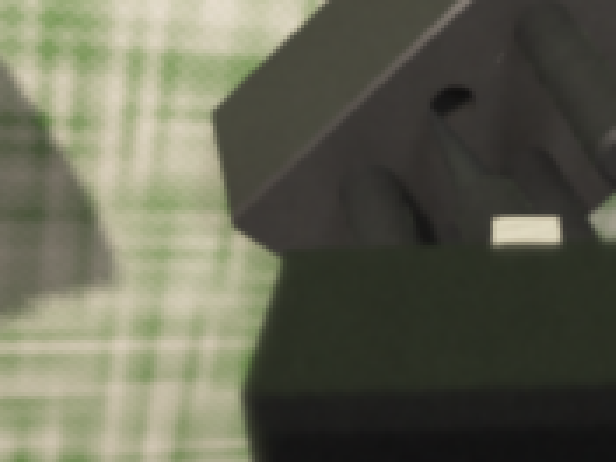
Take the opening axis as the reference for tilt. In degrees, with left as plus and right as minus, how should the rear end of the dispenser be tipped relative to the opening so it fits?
+3°
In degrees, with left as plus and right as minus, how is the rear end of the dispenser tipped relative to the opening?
-3°
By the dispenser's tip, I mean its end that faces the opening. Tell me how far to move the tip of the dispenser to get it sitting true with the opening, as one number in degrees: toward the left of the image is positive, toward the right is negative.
-3°
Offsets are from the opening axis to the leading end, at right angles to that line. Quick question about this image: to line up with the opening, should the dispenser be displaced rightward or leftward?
It should be displaced rightward.
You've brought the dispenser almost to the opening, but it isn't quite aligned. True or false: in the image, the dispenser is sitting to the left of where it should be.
True
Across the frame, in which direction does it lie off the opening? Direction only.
left
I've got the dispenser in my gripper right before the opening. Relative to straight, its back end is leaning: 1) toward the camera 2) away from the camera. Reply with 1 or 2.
1
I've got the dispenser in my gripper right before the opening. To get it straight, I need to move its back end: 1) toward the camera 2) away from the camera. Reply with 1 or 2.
2
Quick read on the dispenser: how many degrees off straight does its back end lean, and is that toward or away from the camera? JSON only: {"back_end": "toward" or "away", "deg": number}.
{"back_end": "toward", "deg": 7}
